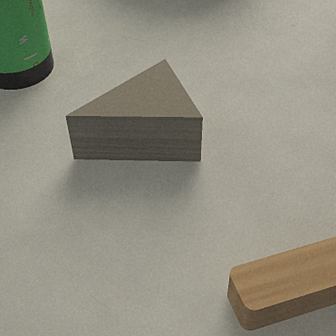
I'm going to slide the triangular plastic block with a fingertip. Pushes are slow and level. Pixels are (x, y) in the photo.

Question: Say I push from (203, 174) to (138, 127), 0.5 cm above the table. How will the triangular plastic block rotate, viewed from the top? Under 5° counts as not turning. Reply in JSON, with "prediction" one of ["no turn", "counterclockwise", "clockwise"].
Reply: {"prediction": "counterclockwise"}
